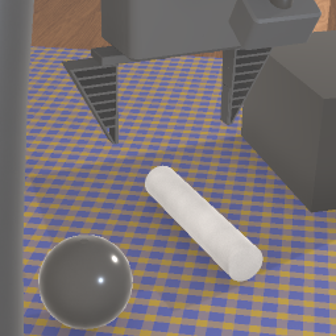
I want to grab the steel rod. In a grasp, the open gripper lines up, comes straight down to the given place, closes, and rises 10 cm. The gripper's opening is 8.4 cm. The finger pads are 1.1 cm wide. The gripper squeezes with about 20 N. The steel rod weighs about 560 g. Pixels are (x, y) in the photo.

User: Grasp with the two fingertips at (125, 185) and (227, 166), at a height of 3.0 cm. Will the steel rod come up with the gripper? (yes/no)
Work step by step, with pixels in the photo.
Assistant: Way in: clear.
Between the pads: nothing. They close 0.4 cm short of it.
Answer: no
